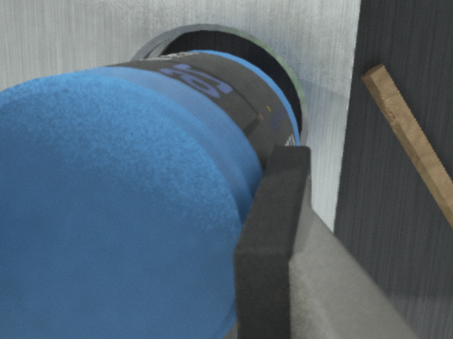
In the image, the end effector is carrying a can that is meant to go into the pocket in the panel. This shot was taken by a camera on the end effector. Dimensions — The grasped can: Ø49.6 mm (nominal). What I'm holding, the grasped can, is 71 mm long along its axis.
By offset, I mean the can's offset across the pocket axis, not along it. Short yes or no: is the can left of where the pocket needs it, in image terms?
No
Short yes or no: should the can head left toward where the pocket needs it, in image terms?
Yes
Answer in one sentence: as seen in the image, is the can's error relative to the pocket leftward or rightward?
Its error is rightward.
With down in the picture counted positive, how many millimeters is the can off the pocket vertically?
2.4 mm
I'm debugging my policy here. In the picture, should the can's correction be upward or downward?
Upward
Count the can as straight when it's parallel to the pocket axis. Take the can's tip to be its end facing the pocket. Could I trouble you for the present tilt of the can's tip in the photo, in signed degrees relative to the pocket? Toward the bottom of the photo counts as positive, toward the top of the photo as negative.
+6°
